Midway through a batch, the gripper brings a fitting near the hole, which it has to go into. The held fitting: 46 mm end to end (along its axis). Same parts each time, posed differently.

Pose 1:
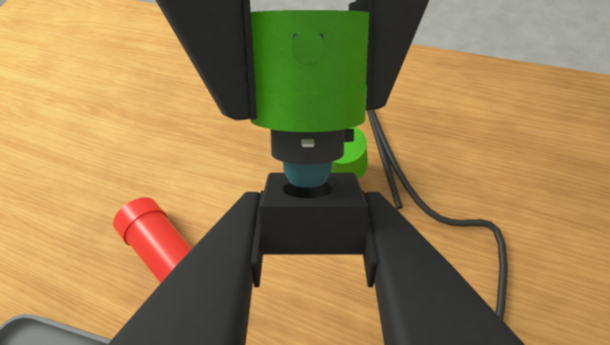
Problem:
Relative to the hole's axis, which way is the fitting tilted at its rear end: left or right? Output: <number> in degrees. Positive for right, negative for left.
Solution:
0
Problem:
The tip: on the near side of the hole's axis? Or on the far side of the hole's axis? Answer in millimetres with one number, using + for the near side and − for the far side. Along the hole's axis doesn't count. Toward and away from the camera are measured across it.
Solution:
0.0
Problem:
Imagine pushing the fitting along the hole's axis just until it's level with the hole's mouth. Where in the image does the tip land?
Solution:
(307, 188)
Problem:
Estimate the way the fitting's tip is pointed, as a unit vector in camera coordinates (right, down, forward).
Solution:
[0.00, 0.94, 0.33]

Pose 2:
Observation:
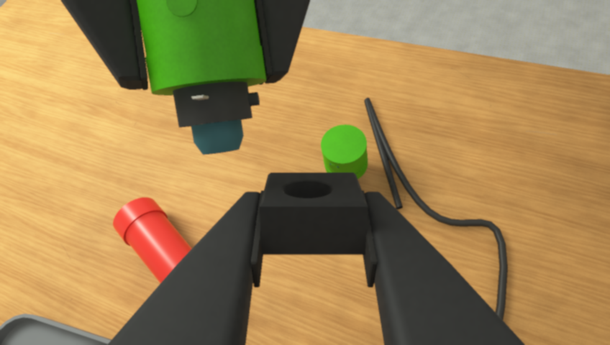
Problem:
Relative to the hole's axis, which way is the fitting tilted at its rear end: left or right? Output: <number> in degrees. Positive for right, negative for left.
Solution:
-6
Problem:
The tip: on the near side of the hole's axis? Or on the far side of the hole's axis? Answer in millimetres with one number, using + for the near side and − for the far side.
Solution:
-4.0
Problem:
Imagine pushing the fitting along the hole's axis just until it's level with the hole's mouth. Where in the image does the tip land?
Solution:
(223, 186)
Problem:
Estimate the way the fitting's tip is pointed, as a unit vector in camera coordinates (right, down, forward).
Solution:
[0.13, 0.98, 0.13]

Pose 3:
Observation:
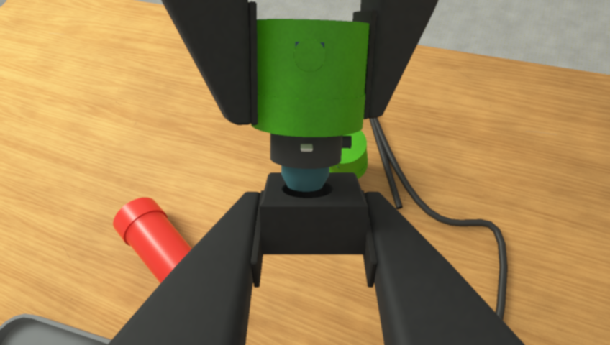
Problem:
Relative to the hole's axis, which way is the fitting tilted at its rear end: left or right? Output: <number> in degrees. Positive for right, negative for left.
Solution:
2
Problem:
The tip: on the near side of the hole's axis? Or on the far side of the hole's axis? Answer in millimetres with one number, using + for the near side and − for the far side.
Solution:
-1.8
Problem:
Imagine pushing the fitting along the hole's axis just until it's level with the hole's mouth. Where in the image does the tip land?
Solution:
(304, 186)
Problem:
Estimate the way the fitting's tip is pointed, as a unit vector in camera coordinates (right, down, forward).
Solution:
[-0.03, 0.95, 0.31]

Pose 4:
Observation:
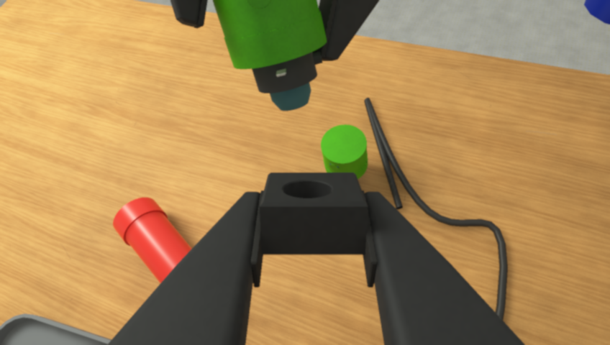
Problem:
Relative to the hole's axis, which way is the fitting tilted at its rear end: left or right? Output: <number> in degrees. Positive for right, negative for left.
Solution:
-14
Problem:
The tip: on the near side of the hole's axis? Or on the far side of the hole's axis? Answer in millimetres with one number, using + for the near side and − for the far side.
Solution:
-30.6
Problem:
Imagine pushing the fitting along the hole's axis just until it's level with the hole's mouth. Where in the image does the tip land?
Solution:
(294, 158)
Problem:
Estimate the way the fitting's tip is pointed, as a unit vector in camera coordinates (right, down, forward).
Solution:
[0.24, 0.86, 0.46]

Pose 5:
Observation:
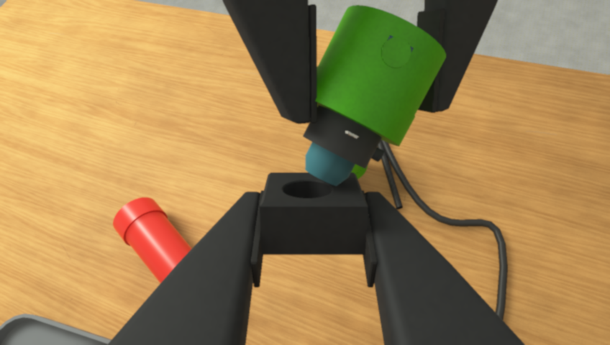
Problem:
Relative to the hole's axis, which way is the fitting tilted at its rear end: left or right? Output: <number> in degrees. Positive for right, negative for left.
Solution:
27
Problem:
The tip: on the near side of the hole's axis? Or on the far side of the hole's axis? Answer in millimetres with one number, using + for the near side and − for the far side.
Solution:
-1.6
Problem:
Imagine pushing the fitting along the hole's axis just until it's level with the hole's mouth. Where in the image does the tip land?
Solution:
(320, 186)
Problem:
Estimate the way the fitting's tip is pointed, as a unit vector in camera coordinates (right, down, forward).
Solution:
[-0.45, 0.88, 0.11]

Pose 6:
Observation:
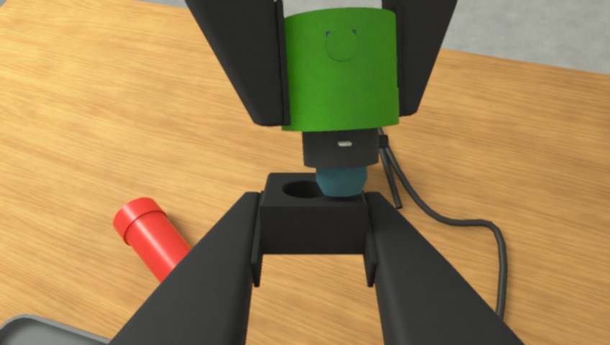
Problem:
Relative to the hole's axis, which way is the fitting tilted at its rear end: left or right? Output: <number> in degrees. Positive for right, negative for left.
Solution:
-4
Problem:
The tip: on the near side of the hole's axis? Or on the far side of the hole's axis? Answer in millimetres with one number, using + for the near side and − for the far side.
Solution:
5.4
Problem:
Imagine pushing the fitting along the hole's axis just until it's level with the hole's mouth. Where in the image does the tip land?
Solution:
(342, 195)
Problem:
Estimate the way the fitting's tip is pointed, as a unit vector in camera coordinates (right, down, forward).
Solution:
[0.06, 0.98, 0.16]

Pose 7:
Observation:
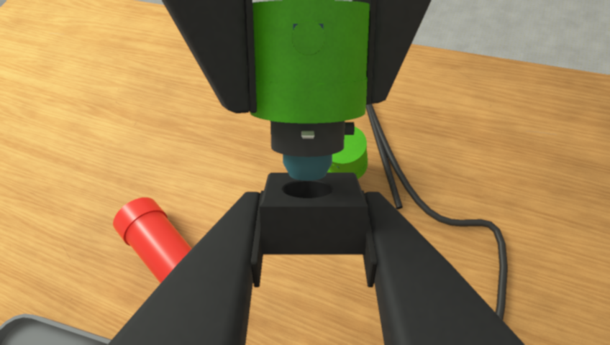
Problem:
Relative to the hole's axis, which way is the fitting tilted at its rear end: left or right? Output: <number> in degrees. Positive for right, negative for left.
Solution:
0
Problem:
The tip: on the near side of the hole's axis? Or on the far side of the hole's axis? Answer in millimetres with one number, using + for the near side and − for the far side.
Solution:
0.0
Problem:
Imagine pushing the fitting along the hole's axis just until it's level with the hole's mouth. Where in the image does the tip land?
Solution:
(307, 188)
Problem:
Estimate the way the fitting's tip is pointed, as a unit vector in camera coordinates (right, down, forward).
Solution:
[0.00, 0.95, 0.32]
